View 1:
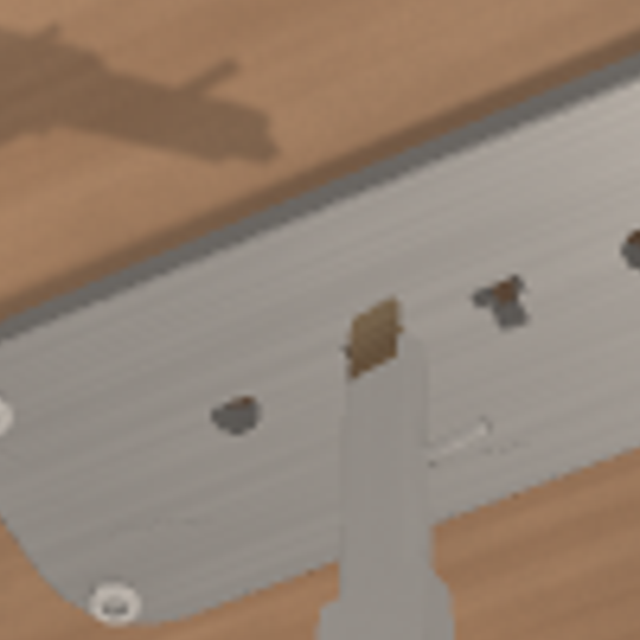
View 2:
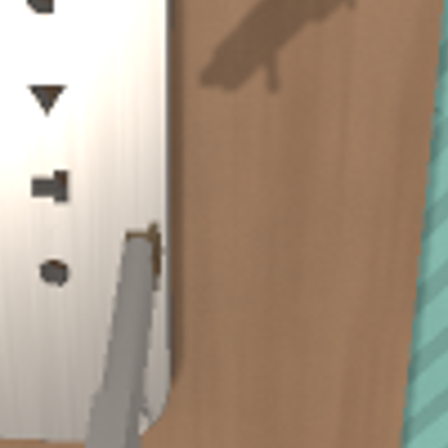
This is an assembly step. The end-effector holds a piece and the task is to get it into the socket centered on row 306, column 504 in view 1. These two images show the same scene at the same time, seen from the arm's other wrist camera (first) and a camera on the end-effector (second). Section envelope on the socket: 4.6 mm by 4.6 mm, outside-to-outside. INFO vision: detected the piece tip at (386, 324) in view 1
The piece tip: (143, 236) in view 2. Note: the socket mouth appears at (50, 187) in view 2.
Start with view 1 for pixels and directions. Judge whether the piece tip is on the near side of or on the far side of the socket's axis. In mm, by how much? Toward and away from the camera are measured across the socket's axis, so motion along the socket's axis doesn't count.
11 mm to the near side
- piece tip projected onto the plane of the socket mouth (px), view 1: (386, 203)
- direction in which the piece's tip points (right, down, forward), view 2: [0.00, -0.47, 0.88]

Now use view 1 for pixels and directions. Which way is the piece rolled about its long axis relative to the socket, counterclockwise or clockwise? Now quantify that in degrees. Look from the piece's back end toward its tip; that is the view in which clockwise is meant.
Can't tell exactly from this view: somewhere between 22° clockwise and 12° counterclockwise. A closer look or another angle would help.
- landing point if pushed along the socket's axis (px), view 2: (155, 157)
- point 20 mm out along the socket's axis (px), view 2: (29, 270)
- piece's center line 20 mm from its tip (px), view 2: (130, 336)

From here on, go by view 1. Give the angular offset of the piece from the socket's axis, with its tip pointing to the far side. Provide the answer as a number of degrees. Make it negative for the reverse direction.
0
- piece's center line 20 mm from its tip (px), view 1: (385, 472)

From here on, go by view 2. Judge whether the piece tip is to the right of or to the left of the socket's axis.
right

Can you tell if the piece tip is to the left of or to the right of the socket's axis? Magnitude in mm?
13 mm right

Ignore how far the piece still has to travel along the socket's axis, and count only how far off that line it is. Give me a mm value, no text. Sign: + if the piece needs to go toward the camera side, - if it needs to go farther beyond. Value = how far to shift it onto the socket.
-8

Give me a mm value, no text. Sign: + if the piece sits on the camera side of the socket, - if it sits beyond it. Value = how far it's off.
8
